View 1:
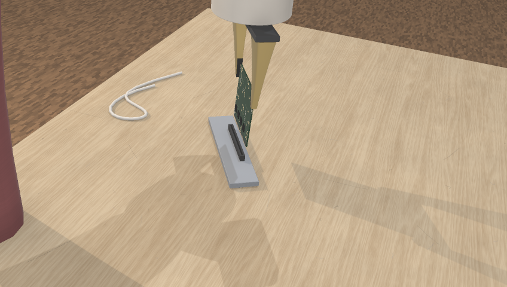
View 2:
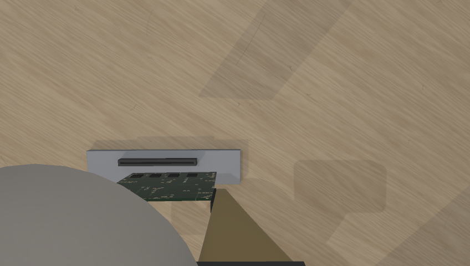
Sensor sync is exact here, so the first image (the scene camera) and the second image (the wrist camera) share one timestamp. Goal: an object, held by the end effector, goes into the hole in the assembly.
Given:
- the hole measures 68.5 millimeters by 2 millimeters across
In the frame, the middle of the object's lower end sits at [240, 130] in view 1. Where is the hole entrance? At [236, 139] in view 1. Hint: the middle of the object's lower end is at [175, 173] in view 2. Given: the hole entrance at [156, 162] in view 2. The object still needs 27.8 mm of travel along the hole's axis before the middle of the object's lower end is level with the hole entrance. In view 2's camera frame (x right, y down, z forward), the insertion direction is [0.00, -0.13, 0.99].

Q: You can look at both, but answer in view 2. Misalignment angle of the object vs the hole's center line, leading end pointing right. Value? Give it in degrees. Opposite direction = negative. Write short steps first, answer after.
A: Leading end at [175, 173]
50 mm back along its center line: [159, 190]
If it were straight, that would be at [156, 195]
The difference has a component of 2.9 px right
At about 1.59 px/mm, that's 2.9 / 1.59 = 1.8 mm
Its back end leans asin(1.8 / 50) = 2° that way, so its leading end points left
Answer: -2
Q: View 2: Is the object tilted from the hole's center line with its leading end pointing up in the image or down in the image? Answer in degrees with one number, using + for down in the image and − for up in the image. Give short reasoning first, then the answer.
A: Leading end at [175, 173]
50 mm back along its center line: [159, 190]
If it were straight, that would be at [156, 195]
The difference has a component of 4.5 px up in the image
At about 1.53 px/mm, that's 4.5 / 1.53 = 2.9 mm
Its back end leans asin(2.9 / 50) = 3° that way, so its leading end points down in the image
Answer: 3
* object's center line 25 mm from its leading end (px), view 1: [242, 112]
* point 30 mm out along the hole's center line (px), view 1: [237, 118]
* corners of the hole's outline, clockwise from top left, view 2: [121, 162], [192, 161], [192, 163], [121, 164]
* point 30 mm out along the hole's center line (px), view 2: [145, 171]
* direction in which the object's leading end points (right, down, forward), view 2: [-0.03, -0.08, 1.00]
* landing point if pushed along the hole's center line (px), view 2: [182, 165]
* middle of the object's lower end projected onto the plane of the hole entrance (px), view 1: [238, 149]
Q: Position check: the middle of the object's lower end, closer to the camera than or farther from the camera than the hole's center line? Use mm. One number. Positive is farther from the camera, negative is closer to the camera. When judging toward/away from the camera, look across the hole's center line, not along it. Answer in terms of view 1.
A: -23.0
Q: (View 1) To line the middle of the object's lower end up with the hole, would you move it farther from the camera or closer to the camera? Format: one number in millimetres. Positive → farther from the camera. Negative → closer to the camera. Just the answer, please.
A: 23.0
